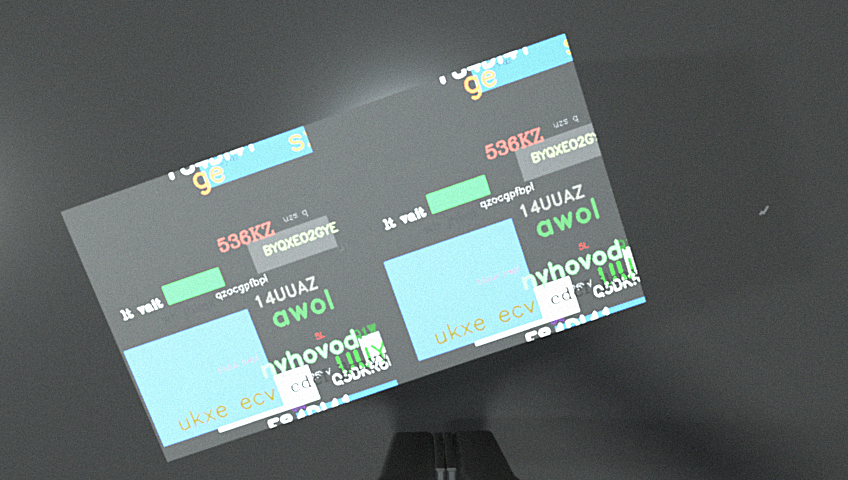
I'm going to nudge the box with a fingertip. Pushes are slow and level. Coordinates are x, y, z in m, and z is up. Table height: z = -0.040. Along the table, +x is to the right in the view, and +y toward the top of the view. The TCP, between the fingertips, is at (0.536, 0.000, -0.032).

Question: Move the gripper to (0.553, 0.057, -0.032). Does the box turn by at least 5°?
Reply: Yes.
